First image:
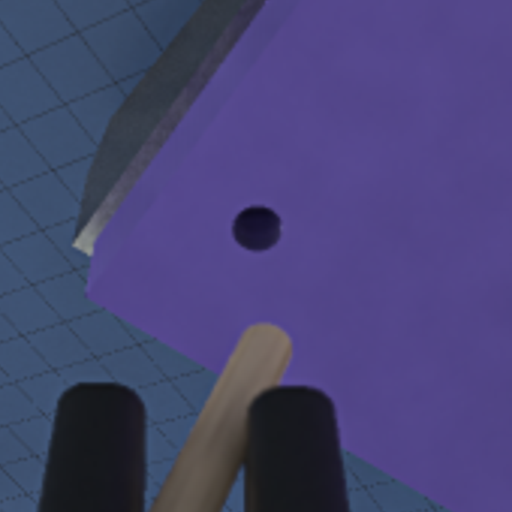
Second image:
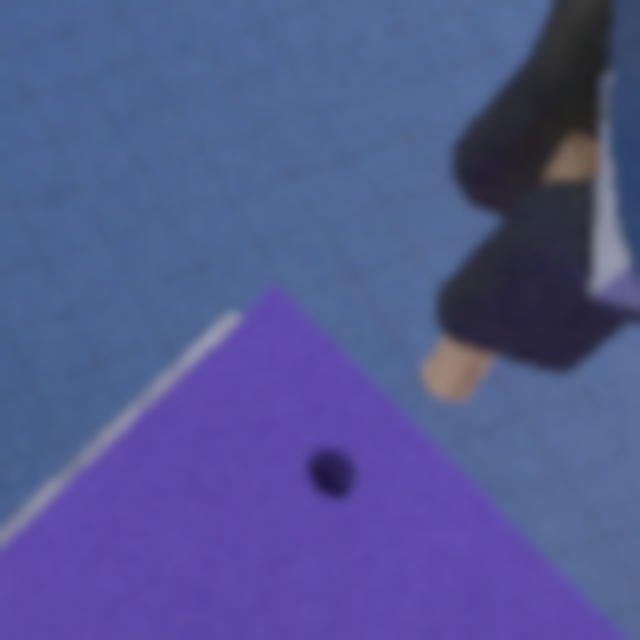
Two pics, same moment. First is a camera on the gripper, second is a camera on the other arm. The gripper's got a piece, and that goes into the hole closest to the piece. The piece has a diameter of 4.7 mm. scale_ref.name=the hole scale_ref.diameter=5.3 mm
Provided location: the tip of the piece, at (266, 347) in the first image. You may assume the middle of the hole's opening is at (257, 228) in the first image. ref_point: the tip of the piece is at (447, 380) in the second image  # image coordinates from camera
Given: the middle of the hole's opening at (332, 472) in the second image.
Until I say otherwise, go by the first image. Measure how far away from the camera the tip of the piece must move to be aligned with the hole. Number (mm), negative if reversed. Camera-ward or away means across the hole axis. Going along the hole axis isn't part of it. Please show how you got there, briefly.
The first image: leading end at (266, 347), hole at (257, 228)
The second image: leading end at (447, 380), hole at (332, 472)
Let g be the gap along the axis, d the offset away from the first image's camera, and s the offset to the right in the first image
s ≈ 0.1 mm
In the first image it looks 10.3 mm out along the axis: 0.43 g + 0.9 d = 10.3
In the second image it looks 13.4 mm out along the axis: 0.47 g - 0.58 d - 0.67 s = 13.4
Solving: g = 26.9 mm, d = -1.4 mm
Final answer: 1.4
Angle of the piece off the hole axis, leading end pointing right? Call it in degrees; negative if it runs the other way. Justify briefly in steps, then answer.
Leading end at (266, 347)
20 mm back along its center line: (201, 478)
If it were straight, that would be at (276, 484)
The difference has a component of 73.9 px left
At about 13.47 px/mm, that's 73.9 / 13.47 = 5.5 mm
Its rear end leans asin(5.5 / 20) = 16° that way, so its leading end points right
Final answer: 16
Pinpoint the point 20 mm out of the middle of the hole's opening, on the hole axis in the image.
(263, 322)
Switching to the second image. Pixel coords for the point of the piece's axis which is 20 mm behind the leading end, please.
(537, 240)
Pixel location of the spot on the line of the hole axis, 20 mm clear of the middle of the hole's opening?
(406, 402)
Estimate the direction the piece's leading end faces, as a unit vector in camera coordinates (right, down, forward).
[-0.25, 0.73, 0.63]
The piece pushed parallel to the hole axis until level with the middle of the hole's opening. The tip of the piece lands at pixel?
(345, 476)
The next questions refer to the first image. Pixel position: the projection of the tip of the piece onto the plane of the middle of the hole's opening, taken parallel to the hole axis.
(257, 217)
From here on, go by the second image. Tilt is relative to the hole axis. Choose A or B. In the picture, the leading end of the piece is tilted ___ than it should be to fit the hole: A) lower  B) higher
A
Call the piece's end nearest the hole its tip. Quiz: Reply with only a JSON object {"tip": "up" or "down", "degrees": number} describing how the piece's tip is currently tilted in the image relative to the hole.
{"tip": "down", "degrees": 16}
